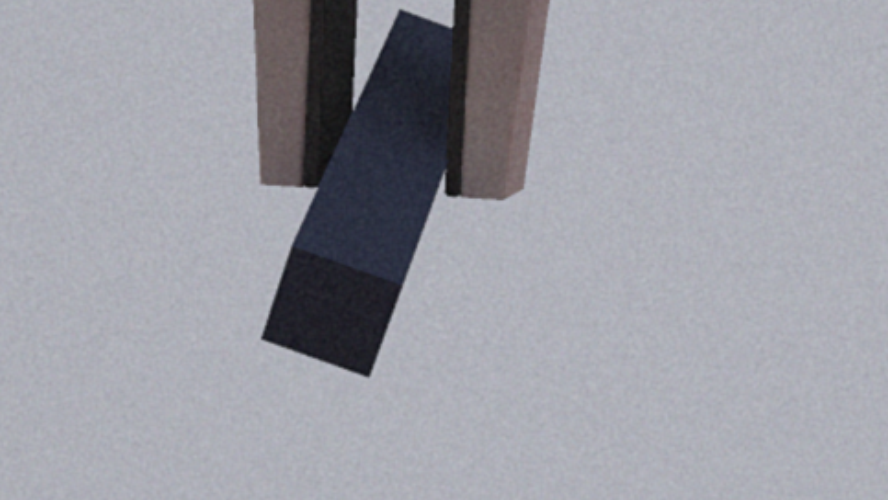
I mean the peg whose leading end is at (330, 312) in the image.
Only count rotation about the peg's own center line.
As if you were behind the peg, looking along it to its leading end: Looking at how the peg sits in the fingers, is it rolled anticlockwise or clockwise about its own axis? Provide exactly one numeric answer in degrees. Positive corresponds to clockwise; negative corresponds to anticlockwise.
-18

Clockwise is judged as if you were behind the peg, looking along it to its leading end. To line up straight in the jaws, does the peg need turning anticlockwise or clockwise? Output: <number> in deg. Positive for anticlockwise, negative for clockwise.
-18
